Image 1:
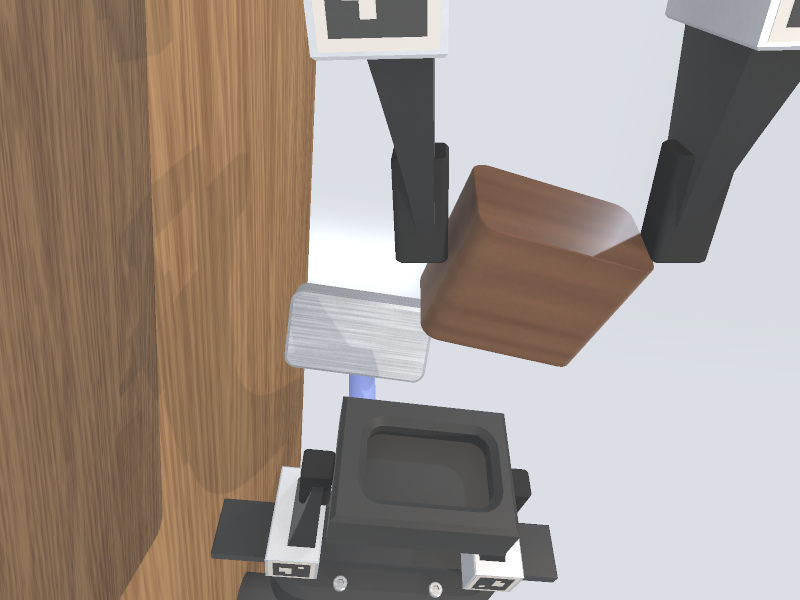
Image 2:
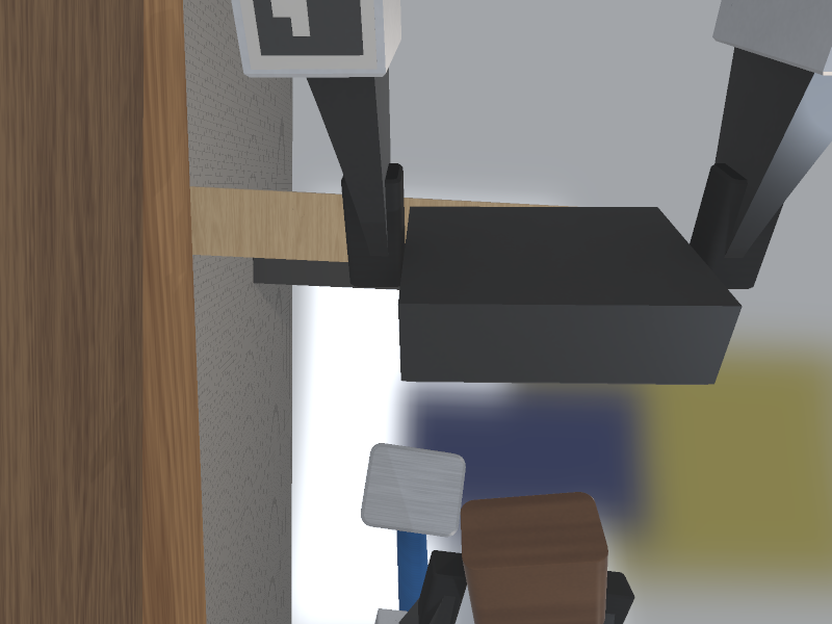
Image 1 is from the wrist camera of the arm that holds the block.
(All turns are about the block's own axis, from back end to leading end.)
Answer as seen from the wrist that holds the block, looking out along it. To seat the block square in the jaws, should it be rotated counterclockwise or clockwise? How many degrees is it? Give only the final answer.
clockwise, 2°
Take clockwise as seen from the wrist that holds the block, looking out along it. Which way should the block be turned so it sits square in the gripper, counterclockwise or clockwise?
clockwise
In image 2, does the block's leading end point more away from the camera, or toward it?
toward
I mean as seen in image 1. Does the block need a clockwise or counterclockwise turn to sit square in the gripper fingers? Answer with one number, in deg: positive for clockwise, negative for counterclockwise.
2
